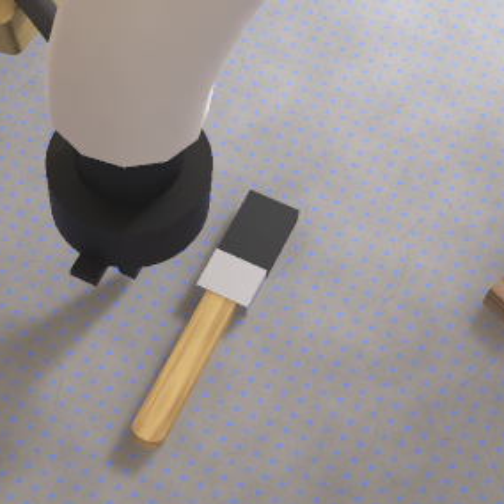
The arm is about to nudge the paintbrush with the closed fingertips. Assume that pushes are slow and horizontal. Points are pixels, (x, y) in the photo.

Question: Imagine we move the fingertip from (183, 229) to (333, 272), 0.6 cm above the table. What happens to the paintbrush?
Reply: It slides, and turns clockwise by about 40° (seen from above).
